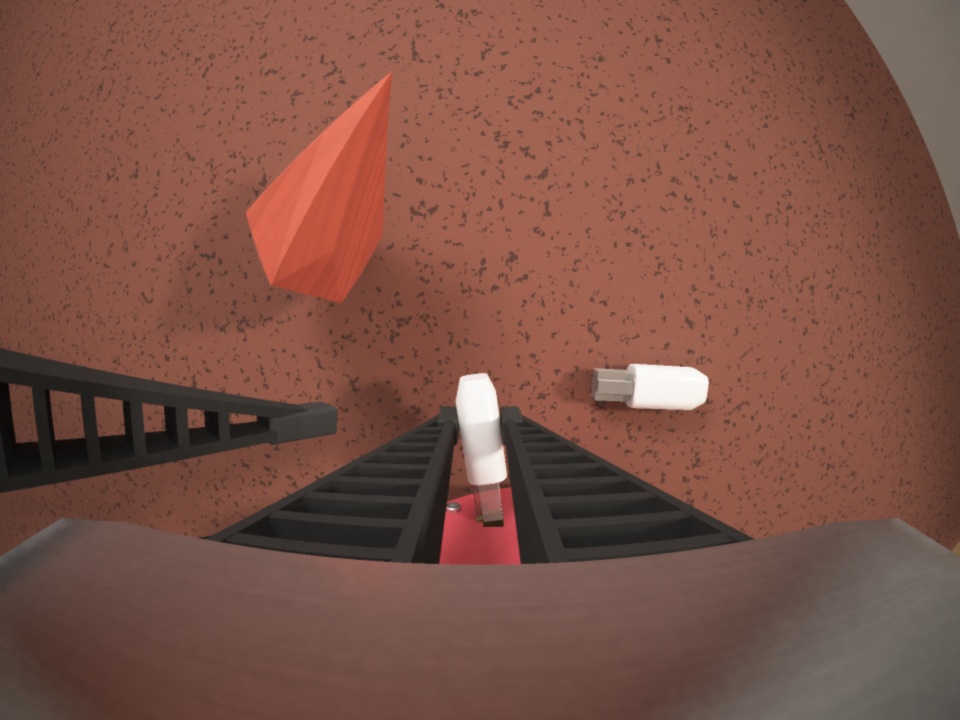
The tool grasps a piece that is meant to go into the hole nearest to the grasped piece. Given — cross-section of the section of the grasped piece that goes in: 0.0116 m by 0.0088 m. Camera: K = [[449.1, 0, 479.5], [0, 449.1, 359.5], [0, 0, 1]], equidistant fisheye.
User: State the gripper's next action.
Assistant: Swing the piece's tail end 8° right, pivoting on its tip. Shift the piece 2.0 mm toward the camera. Then guide it straight in.
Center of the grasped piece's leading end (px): (493, 513)
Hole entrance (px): (493, 518)
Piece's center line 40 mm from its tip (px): (477, 404)
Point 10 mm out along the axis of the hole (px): (493, 492)
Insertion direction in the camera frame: [0.00, 0.99, 0.15]
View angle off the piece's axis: 62°
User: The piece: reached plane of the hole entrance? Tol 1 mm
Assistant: Yes
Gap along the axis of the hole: 0.9 mm
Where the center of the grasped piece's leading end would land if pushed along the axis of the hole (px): (493, 515)
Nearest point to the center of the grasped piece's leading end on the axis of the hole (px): (493, 516)
